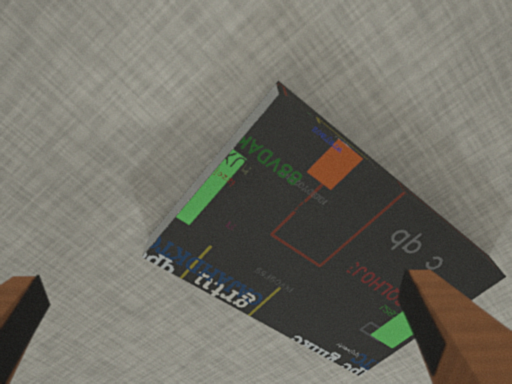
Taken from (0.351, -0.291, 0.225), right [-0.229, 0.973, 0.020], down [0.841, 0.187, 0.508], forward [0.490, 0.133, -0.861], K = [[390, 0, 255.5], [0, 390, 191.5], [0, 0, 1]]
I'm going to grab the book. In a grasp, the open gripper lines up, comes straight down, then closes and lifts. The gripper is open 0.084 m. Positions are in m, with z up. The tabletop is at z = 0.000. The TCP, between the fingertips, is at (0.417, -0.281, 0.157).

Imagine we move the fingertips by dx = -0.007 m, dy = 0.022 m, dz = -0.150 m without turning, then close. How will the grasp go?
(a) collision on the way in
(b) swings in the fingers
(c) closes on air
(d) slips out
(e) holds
d

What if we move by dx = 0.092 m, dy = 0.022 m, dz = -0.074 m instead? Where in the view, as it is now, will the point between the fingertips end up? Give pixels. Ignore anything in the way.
(240, 318)

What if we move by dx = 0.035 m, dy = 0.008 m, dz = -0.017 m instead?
(231, 332)
